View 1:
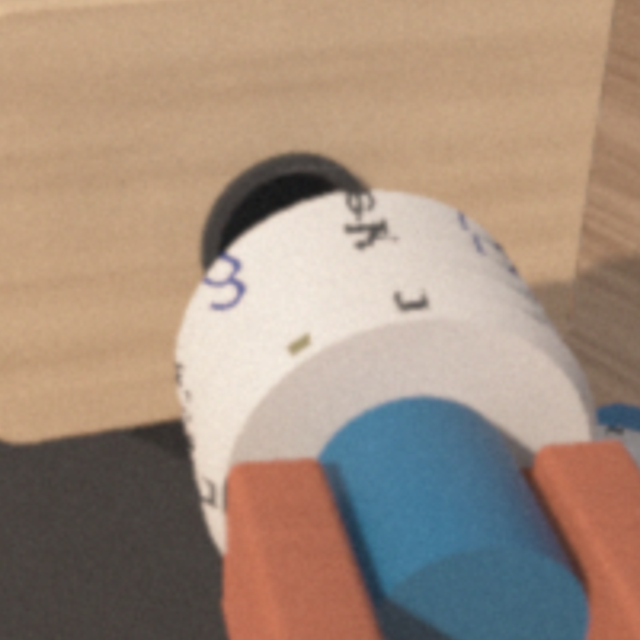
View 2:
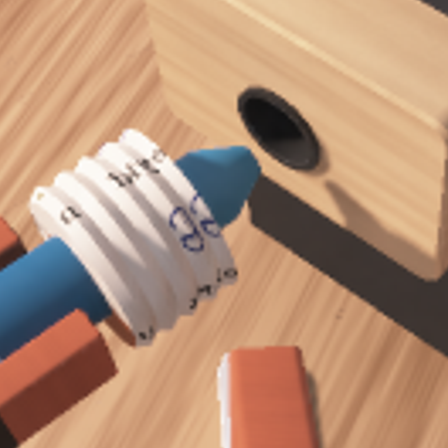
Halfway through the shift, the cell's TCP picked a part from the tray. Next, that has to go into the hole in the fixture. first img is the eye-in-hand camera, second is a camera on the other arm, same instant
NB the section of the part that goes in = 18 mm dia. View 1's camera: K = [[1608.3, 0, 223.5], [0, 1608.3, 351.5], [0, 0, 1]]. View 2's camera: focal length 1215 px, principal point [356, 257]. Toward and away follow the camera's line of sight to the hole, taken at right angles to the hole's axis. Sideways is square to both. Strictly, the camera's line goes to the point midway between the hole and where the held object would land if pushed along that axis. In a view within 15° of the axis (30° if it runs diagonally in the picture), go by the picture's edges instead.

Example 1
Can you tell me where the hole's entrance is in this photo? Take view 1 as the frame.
[290, 242]

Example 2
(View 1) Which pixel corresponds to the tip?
[320, 273]

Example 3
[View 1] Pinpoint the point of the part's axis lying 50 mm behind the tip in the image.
[420, 512]

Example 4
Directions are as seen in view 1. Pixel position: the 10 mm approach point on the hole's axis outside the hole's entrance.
[320, 276]

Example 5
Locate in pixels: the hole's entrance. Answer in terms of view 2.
[276, 132]

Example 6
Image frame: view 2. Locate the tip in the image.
[251, 159]

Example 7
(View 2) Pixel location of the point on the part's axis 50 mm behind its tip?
[63, 288]

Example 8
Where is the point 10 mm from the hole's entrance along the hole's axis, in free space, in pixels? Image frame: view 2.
[247, 160]

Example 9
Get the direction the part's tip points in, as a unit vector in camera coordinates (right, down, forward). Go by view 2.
[0.76, -0.57, 0.33]

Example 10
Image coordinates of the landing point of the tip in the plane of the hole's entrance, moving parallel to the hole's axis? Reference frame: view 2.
[277, 133]

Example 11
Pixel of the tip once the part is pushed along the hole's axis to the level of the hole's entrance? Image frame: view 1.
[293, 243]

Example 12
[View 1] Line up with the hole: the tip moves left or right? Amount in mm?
left, 0.2 mm

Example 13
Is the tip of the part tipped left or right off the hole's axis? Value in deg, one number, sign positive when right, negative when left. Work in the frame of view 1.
9

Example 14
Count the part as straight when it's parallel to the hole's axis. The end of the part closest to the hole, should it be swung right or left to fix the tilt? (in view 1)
It should be swung left.
